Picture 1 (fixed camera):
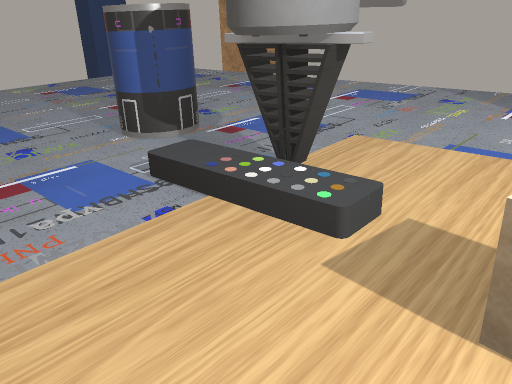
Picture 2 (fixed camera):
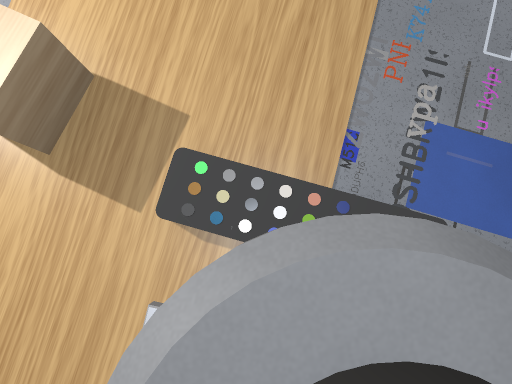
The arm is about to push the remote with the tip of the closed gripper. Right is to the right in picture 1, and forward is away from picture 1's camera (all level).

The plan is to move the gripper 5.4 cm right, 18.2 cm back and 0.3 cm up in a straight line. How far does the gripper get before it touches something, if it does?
About 3.1 cm
